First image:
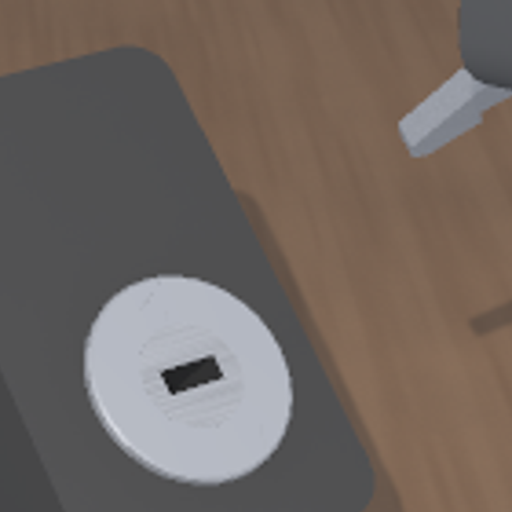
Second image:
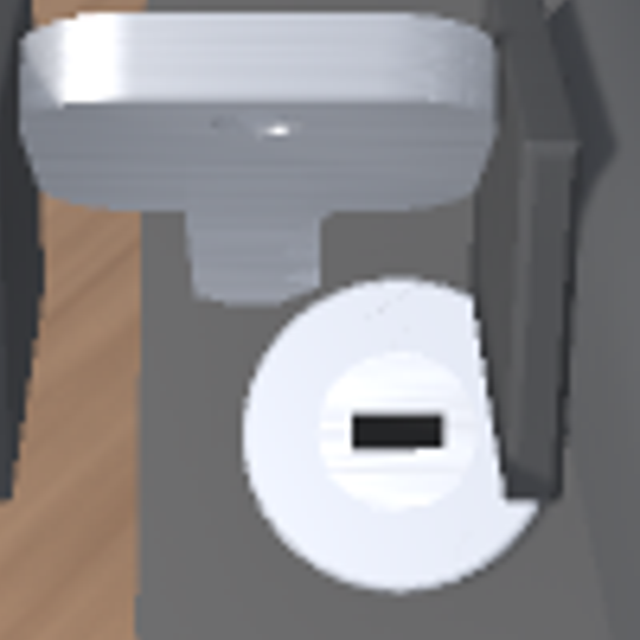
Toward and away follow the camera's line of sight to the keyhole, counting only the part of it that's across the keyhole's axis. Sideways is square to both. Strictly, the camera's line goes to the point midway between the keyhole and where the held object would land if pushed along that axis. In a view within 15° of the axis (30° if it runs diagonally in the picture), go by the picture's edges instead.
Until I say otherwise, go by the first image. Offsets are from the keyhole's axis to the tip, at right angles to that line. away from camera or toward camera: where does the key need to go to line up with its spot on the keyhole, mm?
away from camera, 4 mm
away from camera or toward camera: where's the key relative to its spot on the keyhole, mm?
toward camera, 4 mm
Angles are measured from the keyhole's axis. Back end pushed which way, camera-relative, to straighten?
Toward the camera.
